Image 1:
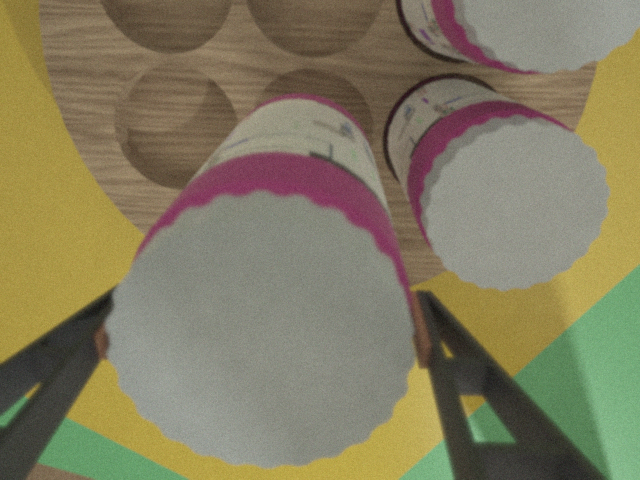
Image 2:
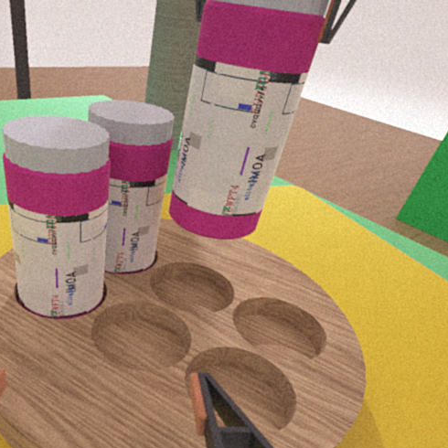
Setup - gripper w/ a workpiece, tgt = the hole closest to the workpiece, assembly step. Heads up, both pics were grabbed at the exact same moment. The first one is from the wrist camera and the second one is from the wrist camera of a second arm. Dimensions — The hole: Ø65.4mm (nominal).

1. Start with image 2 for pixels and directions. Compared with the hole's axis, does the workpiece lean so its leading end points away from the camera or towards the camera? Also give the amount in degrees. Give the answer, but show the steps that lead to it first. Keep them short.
If it were straight, the workpiece would be seen about 65° from end-on
It's seen about 66° from end-on
Its back end leans 66 - 65 = 1° away from the camera, so its leading end points towards the camera
Final answer: towards, 1°

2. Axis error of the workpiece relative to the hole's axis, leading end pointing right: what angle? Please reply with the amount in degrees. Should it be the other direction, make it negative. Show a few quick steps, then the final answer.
Leading end at [211, 219]
50 mm back along its center line: [231, 140]
If it were straight, that would be at [231, 140]
The difference has a component of 0.1 px left
At about 1.72 px/mm, that's 0.1 / 1.72 = 0.1 mm
Its back end leans asin(0.1 / 50) = 0° that way
Final answer: 0

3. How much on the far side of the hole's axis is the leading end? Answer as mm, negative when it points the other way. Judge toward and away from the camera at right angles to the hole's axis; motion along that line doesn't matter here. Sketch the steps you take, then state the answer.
Image 2: leading end at [211, 219], hole at [192, 285]
Image 1: leading end at [300, 166], hole at [310, 134]
Let g be the gap along the axis, d the offset away from image 2's camera, and s the offset to the right in image 2
s ≈ 1.9 mm
In image 2 it looks 46.0 mm out along the axis: 0.83 g + 0.56 d = 46.0
In image 1 it looks 13.4 mm out along the axis: 0.21 g + 0.83 d + 0.52 s = 13.4
Solving: g = 54.7 mm, d = 1.1 mm
Final answer: 1.1
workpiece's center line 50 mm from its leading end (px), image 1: [291, 211]
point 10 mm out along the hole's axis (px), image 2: [194, 274]
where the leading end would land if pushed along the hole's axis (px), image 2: [194, 285]
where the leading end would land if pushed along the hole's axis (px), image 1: [307, 137]
